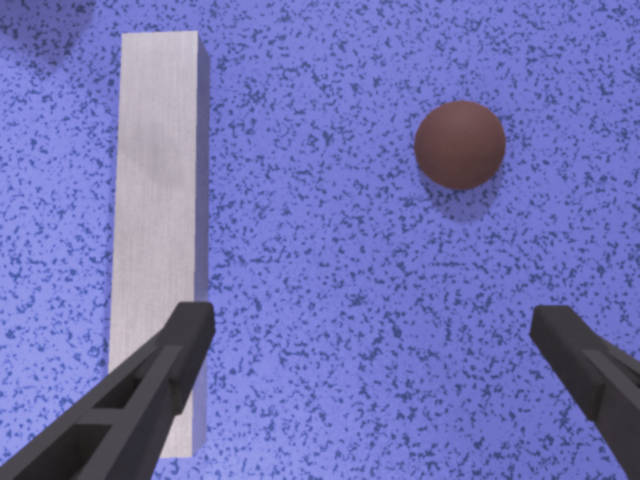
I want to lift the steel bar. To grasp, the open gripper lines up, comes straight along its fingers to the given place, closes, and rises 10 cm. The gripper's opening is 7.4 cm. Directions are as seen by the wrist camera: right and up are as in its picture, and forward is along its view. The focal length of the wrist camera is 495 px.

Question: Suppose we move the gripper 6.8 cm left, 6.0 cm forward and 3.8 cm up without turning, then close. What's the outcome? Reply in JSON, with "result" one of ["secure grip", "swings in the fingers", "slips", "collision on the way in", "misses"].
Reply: {"result": "secure grip"}

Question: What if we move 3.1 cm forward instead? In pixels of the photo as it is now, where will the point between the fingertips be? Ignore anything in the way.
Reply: [360, 302]

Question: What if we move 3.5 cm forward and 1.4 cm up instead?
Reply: [358, 254]

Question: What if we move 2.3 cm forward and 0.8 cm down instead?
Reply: [363, 333]

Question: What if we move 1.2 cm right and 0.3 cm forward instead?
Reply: [421, 317]
